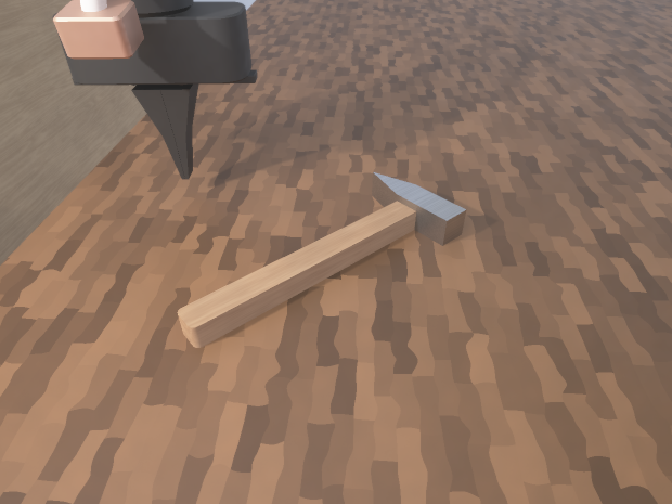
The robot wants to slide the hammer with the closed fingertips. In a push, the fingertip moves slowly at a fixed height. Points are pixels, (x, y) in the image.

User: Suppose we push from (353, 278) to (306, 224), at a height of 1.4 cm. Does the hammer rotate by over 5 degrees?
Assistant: Yes.
